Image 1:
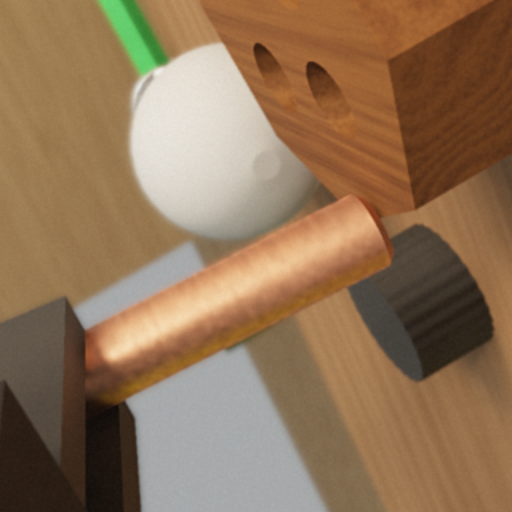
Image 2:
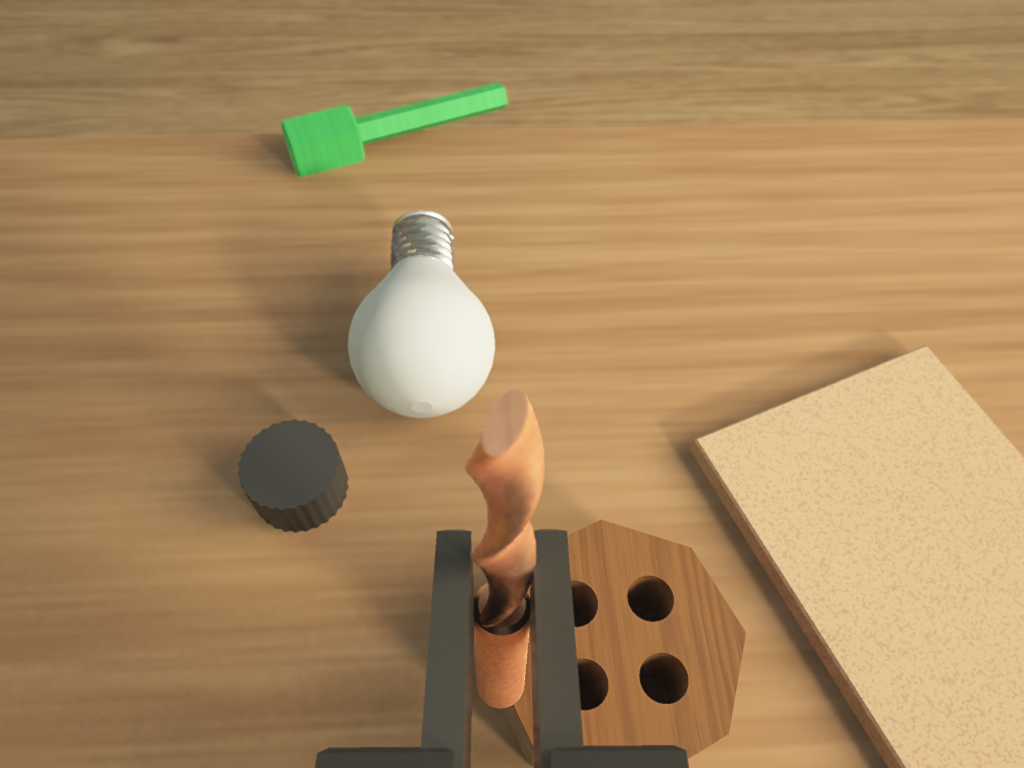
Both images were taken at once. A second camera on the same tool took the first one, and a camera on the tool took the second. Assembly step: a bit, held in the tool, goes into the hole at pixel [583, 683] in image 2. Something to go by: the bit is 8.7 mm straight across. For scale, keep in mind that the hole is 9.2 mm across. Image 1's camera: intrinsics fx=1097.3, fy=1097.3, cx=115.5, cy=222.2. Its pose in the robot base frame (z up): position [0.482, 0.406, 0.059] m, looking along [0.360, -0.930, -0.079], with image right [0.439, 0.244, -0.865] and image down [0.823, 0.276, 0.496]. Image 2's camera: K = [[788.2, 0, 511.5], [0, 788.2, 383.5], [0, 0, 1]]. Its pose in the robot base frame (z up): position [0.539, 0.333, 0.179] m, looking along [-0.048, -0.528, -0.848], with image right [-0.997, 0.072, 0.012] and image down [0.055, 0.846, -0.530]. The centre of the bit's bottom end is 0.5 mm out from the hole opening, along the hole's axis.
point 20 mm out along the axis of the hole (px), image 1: [161, 198]
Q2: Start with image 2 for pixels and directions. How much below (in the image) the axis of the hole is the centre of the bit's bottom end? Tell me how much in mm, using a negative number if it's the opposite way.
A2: 0
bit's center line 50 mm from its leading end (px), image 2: [502, 569]
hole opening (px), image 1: [330, 101]
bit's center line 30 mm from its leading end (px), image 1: [128, 352]
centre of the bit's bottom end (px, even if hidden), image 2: [500, 685]
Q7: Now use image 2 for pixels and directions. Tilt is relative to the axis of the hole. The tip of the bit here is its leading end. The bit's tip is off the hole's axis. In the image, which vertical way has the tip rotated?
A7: Down
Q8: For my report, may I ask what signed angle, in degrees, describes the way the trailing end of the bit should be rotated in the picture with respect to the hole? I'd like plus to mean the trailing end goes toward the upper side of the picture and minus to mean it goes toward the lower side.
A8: -5.9°
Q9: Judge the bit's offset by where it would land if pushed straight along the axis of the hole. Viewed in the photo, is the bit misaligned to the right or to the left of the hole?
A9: Left
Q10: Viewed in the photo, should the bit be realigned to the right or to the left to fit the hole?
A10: Right
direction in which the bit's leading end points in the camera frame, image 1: [0.89, -0.45, -0.01]
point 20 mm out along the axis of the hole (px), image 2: [594, 658]
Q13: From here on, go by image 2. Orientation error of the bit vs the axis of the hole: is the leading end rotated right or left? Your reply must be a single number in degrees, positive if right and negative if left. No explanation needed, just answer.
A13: -0.3
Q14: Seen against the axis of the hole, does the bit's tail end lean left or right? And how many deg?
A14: right, 0.3°
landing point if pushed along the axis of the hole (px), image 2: [500, 685]
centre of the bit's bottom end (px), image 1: [376, 226]
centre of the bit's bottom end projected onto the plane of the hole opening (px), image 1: [380, 224]
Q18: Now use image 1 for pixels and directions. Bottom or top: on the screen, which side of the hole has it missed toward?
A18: bottom
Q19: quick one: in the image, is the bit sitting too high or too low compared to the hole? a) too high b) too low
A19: b
